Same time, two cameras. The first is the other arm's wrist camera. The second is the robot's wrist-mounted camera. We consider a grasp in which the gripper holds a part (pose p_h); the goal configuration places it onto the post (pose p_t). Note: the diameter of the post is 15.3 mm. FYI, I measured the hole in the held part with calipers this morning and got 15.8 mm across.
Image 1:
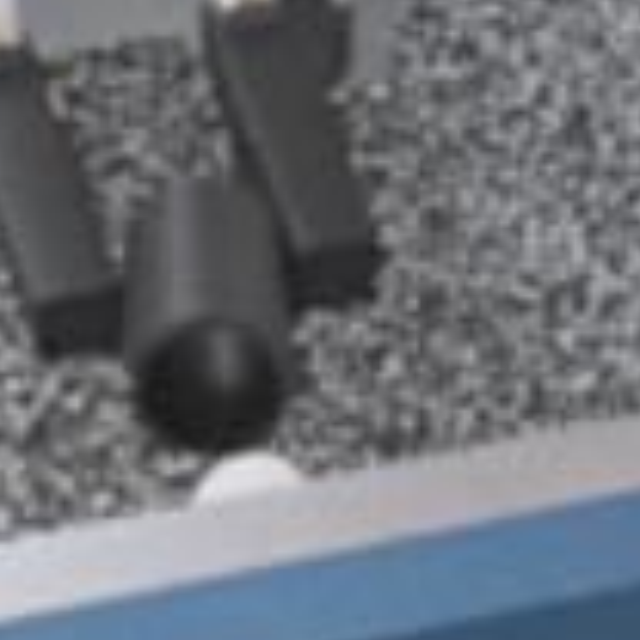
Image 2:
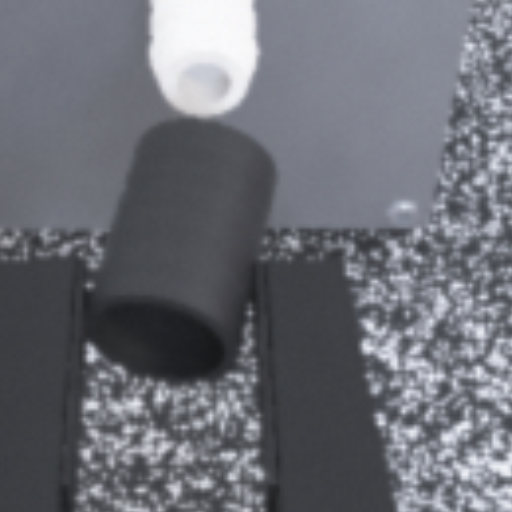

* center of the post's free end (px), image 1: [247, 497]
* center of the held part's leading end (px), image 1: [209, 391]
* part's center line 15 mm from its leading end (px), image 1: [205, 310]
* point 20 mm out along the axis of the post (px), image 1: [201, 370]
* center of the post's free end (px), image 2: [204, 83]
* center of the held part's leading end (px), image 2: [206, 165]
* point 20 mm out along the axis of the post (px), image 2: [206, 185]
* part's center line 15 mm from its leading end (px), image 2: [181, 259]
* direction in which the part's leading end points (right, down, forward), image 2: [0.22, -0.75, 0.62]
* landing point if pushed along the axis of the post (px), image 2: [203, 83]
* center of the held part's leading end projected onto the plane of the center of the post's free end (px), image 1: [247, 497]
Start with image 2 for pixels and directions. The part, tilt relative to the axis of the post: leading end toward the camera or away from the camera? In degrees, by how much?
6° toward
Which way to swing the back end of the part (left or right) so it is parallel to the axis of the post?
right
